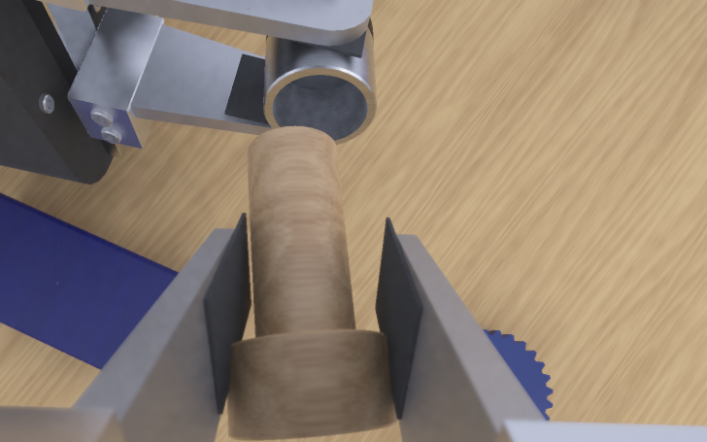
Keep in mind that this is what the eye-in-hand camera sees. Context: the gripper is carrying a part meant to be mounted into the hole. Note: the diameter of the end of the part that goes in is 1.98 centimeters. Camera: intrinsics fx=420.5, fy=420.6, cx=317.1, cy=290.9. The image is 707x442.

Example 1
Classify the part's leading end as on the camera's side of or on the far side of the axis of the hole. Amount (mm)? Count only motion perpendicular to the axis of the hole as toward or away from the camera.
camera's side, 9 mm

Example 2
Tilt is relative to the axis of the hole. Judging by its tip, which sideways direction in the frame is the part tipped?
Left

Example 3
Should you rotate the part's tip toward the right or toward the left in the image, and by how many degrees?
Toward the right, 5°

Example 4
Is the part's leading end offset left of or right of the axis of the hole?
left

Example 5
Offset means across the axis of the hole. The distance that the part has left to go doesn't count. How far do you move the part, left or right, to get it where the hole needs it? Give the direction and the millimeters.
6 mm right

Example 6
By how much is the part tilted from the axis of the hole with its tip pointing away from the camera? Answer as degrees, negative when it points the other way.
-3

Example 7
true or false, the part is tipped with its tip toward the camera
true

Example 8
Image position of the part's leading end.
(292, 154)

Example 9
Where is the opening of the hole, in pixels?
(319, 112)

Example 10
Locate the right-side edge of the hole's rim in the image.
(367, 113)

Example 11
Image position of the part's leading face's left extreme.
(247, 156)

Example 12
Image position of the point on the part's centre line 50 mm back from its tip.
(309, 386)

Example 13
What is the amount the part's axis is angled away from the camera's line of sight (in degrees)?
58 degrees

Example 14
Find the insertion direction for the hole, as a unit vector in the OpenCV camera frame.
[0.00, -0.95, 0.30]

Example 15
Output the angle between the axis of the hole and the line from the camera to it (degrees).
49 degrees

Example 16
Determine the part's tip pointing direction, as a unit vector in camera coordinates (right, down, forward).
[-0.08, -0.97, 0.24]

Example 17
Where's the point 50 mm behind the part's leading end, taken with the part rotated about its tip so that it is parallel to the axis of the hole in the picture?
(287, 386)

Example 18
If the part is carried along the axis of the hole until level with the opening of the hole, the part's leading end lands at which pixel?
(293, 85)

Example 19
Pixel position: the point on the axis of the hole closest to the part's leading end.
(320, 176)
